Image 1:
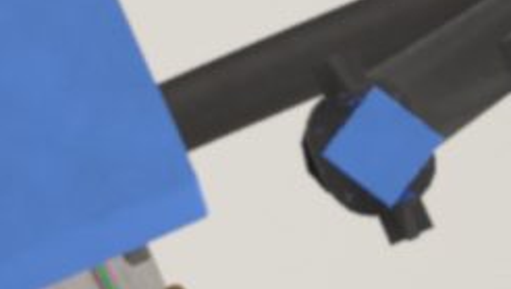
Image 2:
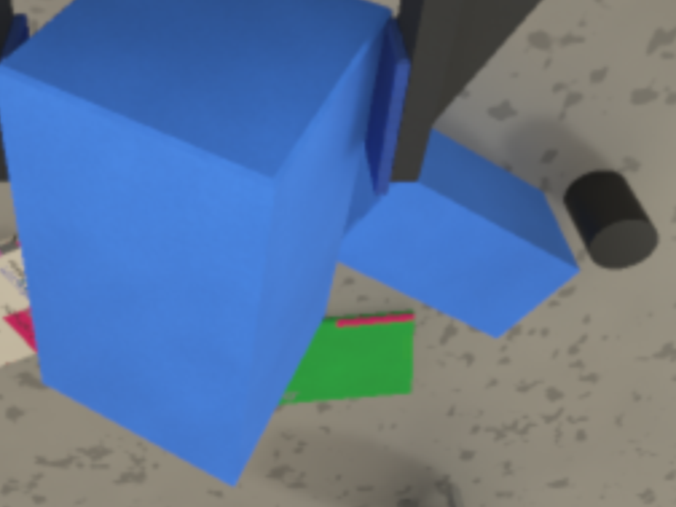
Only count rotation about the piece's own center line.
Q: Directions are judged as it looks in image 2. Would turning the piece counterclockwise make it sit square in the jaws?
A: yes

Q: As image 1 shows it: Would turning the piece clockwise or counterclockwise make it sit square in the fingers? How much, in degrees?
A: 29° clockwise
